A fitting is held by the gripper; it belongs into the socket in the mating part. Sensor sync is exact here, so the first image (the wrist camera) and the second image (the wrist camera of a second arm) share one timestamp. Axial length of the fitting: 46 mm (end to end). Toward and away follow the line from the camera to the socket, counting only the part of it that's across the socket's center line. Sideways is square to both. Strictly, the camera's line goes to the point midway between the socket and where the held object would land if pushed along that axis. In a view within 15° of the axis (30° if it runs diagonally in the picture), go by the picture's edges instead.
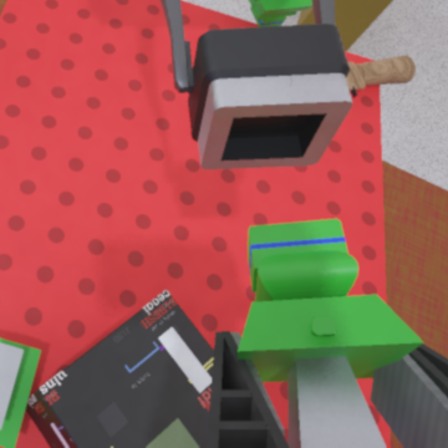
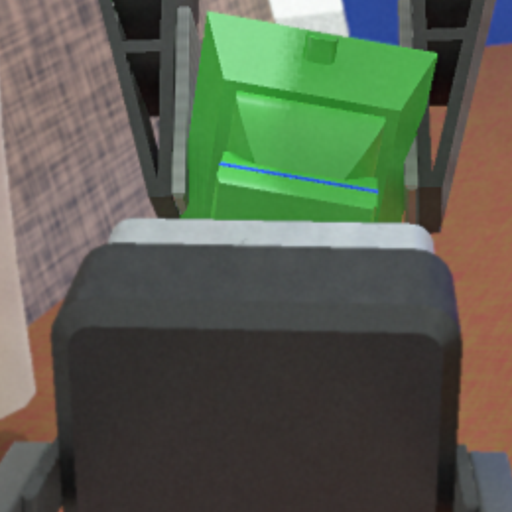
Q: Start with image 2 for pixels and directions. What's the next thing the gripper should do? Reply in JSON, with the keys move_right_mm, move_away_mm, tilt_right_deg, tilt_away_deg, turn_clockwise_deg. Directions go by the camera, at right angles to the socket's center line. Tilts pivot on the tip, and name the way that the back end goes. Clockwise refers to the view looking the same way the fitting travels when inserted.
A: {"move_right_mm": 0.2, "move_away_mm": -0.3, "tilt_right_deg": 0, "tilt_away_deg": 0, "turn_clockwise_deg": 9}
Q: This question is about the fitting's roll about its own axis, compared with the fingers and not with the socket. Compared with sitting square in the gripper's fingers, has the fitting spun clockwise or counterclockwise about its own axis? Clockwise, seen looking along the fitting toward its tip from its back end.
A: counterclockwise
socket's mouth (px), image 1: [270, 138]
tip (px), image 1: [289, 236]
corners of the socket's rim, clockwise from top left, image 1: [233, 117], [327, 113], [302, 157], [220, 160]
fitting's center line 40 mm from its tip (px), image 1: [324, 421]
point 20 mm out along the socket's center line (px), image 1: [284, 209]
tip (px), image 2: [283, 266]
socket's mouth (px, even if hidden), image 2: [272, 365]
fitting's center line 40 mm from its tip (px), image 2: [298, 160]
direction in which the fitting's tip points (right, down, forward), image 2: [-0.02, 0.38, -0.93]
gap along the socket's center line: 26.9 mm
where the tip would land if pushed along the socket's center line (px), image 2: [270, 368]
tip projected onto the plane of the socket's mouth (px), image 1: [270, 139]
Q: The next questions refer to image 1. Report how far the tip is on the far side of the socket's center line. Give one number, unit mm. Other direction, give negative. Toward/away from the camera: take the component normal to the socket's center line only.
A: 0.3
